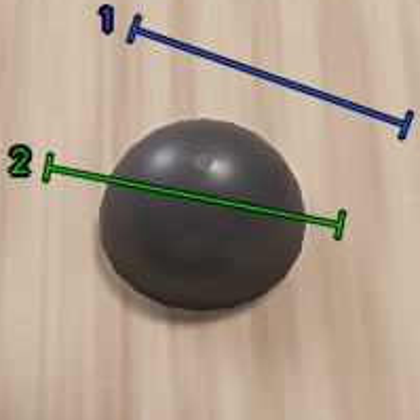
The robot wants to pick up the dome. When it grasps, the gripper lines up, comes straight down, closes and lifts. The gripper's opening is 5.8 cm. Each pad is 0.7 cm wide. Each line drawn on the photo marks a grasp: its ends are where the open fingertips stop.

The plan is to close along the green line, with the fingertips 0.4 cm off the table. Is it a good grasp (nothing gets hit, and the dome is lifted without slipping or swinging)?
Yes.
